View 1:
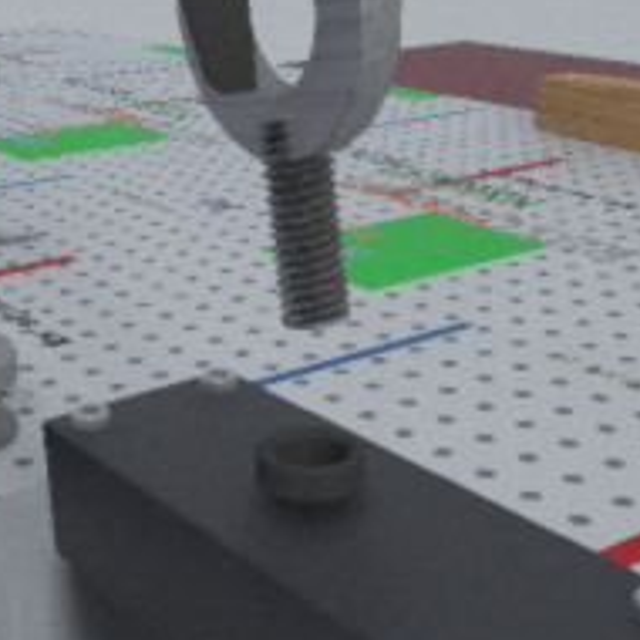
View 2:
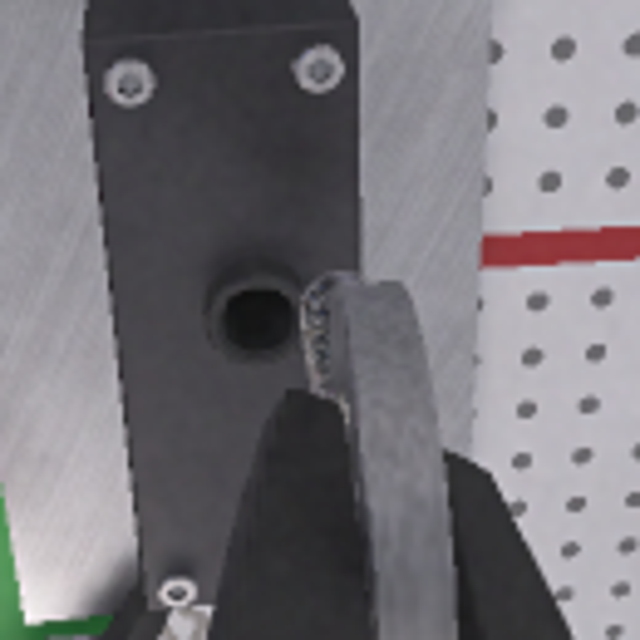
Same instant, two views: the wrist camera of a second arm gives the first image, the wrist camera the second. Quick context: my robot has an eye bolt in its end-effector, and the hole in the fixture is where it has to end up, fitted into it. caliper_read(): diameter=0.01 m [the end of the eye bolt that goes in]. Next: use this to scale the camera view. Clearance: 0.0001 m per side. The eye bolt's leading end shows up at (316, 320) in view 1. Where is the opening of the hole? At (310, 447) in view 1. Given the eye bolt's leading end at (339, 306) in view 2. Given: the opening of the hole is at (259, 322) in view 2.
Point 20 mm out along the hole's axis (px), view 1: (313, 302)
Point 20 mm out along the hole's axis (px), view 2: (275, 414)
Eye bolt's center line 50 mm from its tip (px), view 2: (398, 565)
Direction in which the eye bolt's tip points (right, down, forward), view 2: [-0.02, -0.30, 0.95]
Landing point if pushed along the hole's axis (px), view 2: (323, 253)
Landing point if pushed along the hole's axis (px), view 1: (314, 408)

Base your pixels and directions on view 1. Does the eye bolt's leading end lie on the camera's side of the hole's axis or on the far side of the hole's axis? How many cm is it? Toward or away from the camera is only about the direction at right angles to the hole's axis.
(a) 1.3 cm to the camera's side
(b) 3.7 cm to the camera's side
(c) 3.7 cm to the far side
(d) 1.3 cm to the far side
d

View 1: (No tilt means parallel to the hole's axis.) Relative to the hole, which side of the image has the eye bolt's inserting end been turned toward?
Right

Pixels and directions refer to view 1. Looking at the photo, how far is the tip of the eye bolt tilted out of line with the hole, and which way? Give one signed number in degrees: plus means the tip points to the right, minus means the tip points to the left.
8°

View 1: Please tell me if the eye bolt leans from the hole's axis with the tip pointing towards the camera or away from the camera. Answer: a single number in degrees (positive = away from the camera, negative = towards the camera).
-4
